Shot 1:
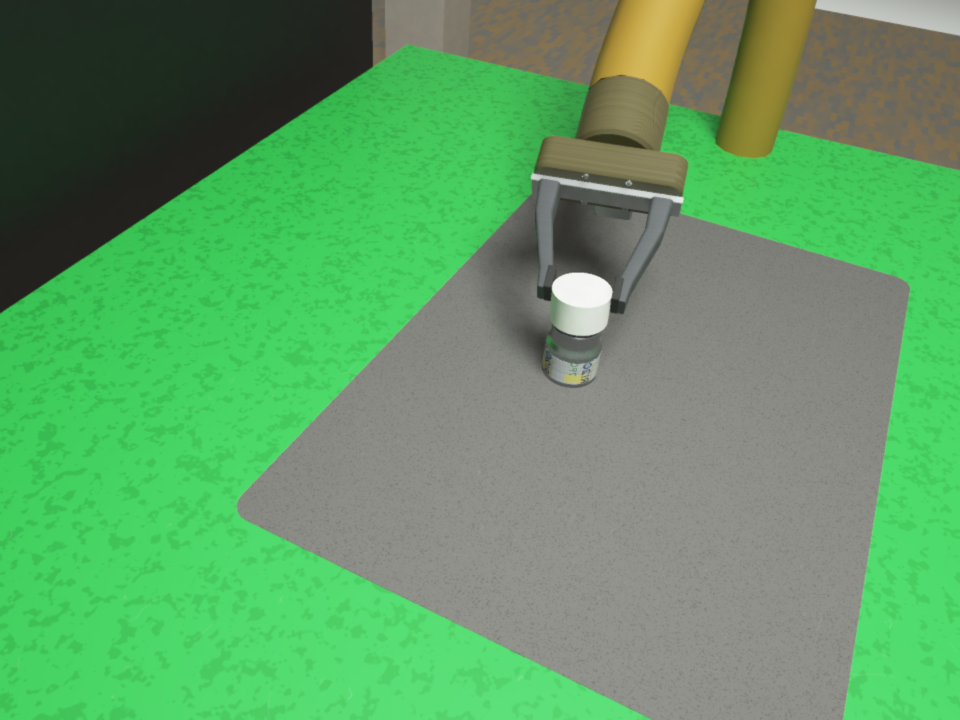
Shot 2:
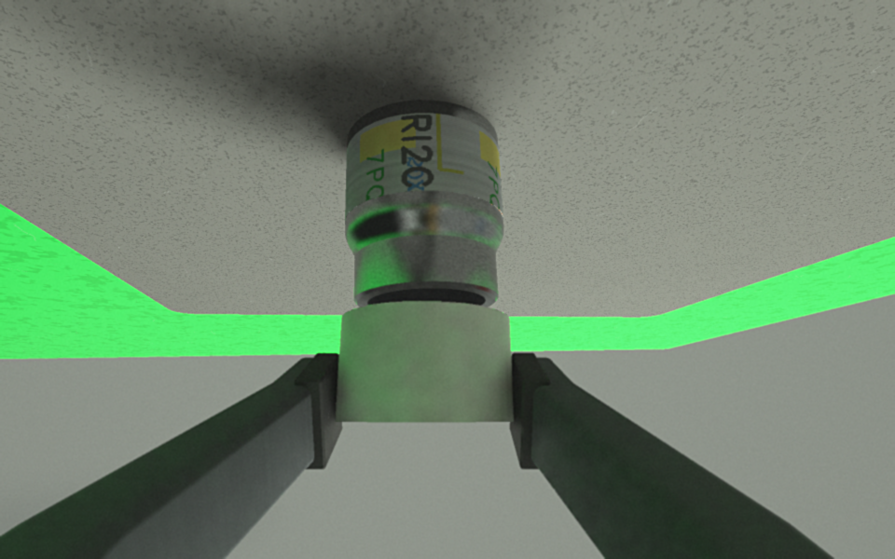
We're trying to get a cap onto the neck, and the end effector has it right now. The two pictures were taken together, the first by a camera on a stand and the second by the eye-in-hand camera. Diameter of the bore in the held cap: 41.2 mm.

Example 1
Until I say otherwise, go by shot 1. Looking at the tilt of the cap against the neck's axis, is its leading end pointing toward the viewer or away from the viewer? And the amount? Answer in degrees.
0 degrees
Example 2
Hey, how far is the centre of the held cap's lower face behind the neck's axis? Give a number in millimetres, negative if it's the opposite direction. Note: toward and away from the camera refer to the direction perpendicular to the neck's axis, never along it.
0.1
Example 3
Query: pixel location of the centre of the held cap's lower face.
(578, 317)
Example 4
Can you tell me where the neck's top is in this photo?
(577, 322)
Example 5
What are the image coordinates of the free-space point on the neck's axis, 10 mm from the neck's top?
(579, 312)
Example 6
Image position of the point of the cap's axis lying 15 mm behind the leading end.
(580, 302)
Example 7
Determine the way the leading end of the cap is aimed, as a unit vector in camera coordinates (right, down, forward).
[-0.04, 0.76, 0.64]
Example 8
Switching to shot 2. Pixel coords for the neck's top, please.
(426, 303)
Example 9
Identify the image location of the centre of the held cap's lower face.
(426, 320)
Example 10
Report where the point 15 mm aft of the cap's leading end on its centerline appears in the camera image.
(425, 375)
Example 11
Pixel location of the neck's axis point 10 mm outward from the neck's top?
(427, 339)
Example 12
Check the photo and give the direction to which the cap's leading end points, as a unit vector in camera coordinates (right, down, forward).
[0.00, -0.96, 0.27]
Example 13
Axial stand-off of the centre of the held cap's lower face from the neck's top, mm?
4.7 mm
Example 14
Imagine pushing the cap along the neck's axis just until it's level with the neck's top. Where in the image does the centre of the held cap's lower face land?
(425, 303)
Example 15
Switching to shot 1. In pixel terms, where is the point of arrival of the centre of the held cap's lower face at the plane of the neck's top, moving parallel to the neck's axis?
(577, 322)
